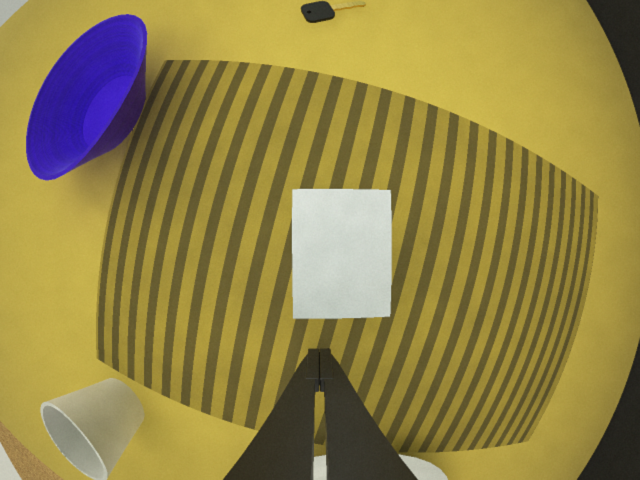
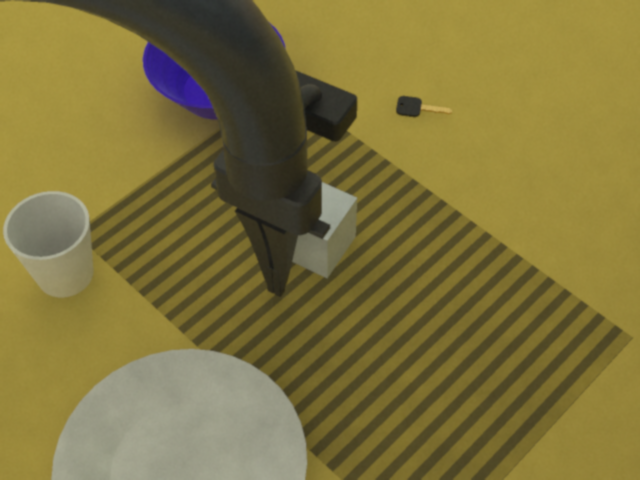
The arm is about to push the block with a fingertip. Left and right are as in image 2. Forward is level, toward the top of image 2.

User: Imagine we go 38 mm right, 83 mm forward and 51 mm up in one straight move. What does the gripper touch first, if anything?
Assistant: The block
